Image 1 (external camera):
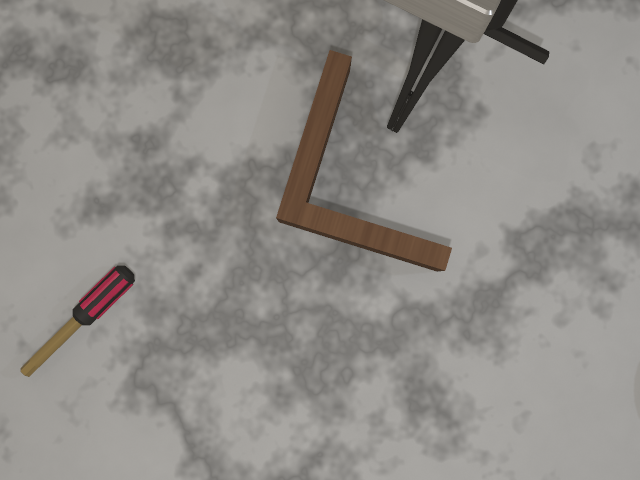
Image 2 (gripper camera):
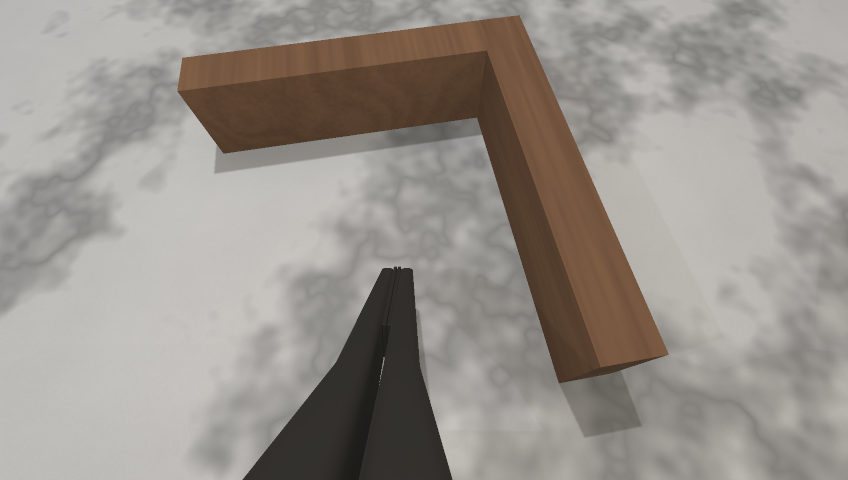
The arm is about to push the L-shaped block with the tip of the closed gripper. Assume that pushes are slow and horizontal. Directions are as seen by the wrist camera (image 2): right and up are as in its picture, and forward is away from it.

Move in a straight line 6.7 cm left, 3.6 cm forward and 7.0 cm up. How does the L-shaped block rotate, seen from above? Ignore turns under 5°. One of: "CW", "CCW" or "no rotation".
CW

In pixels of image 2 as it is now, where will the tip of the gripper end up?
[234, 92]
